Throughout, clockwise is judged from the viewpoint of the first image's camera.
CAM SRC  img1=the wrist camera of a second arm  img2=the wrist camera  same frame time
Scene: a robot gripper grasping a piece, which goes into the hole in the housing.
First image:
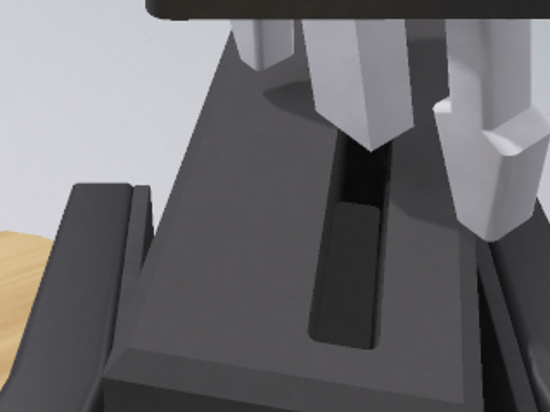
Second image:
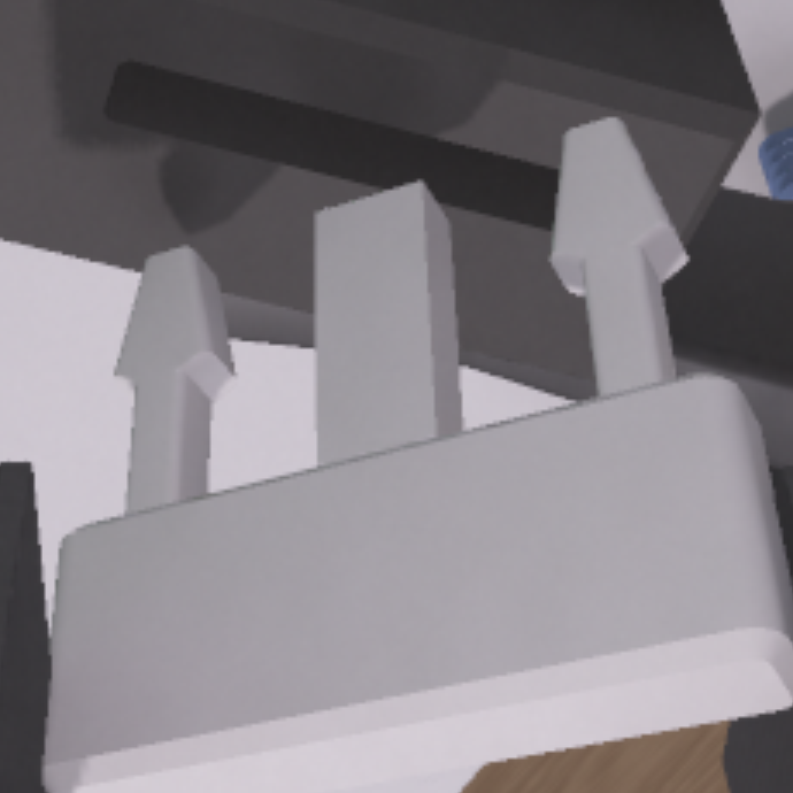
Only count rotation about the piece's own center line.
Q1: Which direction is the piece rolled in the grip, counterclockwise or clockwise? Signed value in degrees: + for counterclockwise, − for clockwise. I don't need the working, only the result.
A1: 26
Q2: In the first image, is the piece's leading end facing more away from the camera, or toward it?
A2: Away
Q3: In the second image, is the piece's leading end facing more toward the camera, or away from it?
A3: Away
